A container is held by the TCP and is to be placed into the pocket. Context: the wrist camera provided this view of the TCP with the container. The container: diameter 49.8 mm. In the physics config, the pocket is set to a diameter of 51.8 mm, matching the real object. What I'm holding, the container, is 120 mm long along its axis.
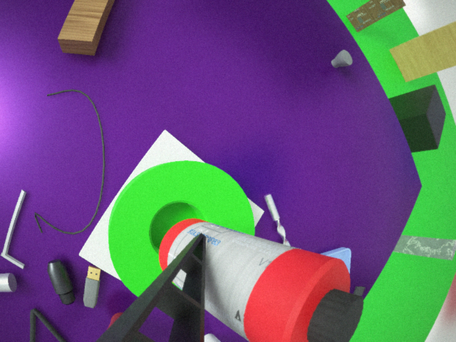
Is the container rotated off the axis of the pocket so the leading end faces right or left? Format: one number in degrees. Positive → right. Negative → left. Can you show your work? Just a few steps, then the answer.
Leading end at (189, 251)
50 mm back along its center line: (233, 275)
If it were straight, that would be at (221, 277)
The difference has a component of 13.7 px right
At about 1.65 px/mm, that's 13.7 / 1.65 = 8.3 mm
Its back end leans asin(8.3 / 50) = 10° that way, so its leading end points left
Answer: -10
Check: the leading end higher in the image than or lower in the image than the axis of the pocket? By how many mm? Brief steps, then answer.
Leading end at (189, 251), pocket at (180, 232)
Gap along the axis ≈ 38.8 mm
Pushed straight in, it lands at (174, 238)
Its miss has a component of 5.5 px toward the bottom of the picture
Scale that way ≈ 1.11 px/mm
Offset = 5.5 / 1.11 = 5.0 mm
Answer: 5.0 mm lower
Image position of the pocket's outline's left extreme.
(151, 234)
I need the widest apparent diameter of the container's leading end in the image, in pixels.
62
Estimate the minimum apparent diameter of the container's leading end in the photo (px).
53
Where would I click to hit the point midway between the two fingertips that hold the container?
(233, 268)
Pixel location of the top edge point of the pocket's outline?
(179, 202)
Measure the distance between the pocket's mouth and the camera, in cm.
21.4 cm
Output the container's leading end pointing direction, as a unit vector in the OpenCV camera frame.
[-0.61, -0.01, 0.79]
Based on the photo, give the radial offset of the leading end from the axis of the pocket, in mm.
7.3
